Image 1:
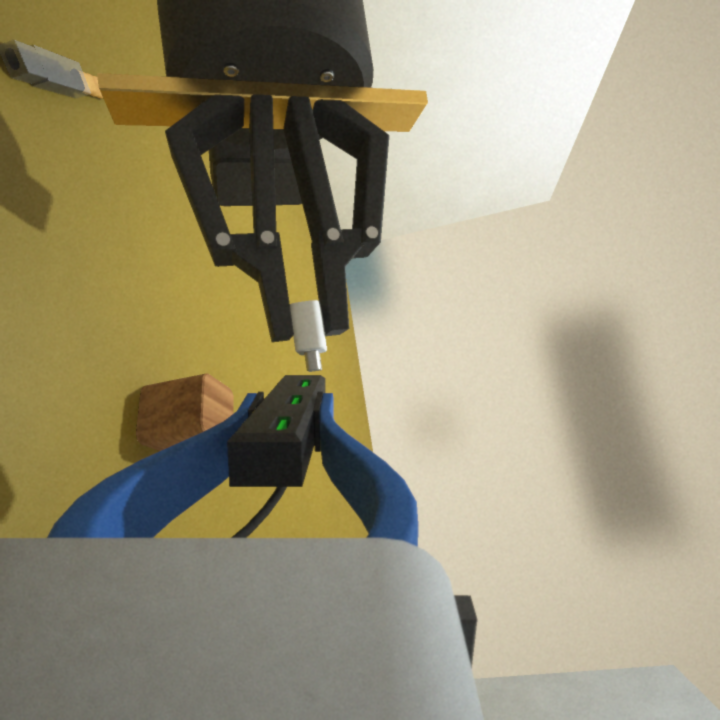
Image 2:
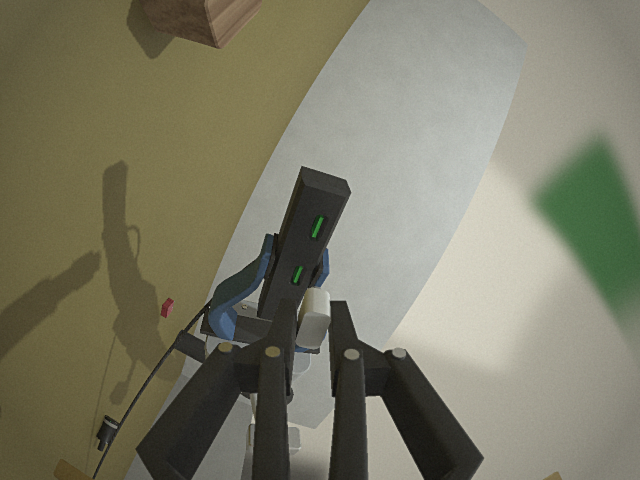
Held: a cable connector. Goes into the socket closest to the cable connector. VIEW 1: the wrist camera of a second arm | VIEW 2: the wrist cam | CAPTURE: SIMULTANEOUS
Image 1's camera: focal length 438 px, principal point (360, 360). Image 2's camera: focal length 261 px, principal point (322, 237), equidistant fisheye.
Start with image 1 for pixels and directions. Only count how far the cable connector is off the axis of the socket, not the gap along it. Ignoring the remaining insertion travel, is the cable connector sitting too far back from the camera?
No.
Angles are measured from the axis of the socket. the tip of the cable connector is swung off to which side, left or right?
right
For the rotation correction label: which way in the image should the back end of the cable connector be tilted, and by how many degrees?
Right, 7°
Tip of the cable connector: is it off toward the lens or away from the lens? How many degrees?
Toward the lens, 13°
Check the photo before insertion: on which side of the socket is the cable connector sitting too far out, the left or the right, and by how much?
The right, 8 mm
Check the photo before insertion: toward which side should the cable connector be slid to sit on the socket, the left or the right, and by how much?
The left, 8 mm
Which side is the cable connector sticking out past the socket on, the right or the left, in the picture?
right
